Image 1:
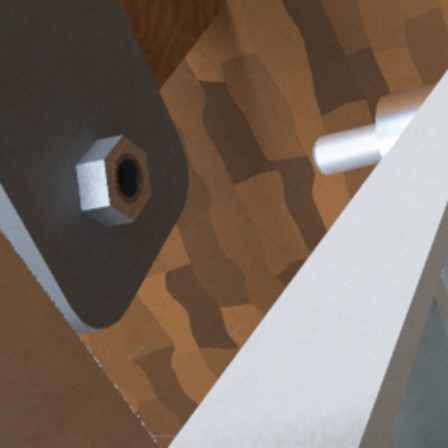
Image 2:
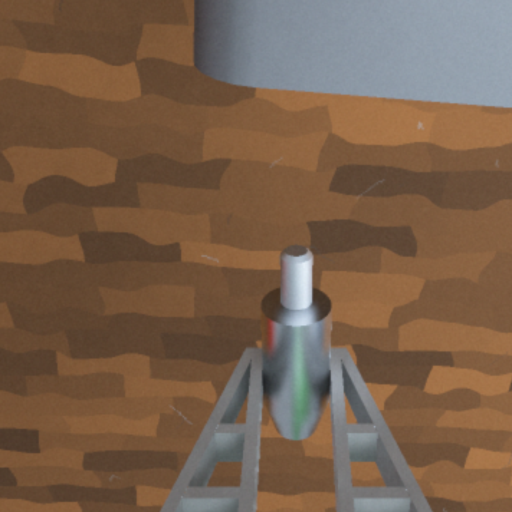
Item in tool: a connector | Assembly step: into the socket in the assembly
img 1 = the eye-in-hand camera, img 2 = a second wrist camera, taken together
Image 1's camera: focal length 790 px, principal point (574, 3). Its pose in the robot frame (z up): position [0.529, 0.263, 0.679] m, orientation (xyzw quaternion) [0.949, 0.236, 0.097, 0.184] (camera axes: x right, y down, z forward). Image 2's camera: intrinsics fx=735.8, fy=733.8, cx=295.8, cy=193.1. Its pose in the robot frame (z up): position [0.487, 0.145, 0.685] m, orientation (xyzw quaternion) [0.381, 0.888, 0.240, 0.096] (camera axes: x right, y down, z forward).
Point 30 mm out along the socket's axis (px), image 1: (331, 138)
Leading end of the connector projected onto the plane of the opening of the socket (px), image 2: (314, 87)
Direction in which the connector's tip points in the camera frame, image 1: [-0.97, 0.24, 0.07]
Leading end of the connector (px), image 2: (296, 250)
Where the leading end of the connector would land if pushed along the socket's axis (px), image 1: (111, 198)
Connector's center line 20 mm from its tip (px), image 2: (296, 345)
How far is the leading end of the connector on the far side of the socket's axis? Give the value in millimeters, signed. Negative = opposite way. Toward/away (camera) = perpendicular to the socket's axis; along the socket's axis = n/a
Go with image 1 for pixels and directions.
-4.7
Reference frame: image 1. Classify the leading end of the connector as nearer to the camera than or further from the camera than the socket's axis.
Nearer
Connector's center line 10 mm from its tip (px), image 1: (386, 140)
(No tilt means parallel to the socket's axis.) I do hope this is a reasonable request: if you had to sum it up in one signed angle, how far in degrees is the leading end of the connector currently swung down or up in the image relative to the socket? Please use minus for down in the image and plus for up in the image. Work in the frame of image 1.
-3°
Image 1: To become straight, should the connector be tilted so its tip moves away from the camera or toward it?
It should be tilted so its tip moves toward the camera.
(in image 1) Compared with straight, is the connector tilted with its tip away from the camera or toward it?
It's tilted with its tip away from the camera.
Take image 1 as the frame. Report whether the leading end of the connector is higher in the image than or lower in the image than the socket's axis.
Lower
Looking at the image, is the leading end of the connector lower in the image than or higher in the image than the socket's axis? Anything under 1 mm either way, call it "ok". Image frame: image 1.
Lower
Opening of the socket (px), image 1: (128, 178)
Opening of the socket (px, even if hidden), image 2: (310, 75)
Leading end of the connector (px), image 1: (319, 157)
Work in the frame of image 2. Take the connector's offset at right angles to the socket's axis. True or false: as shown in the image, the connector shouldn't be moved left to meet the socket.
False
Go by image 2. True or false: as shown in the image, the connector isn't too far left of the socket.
True
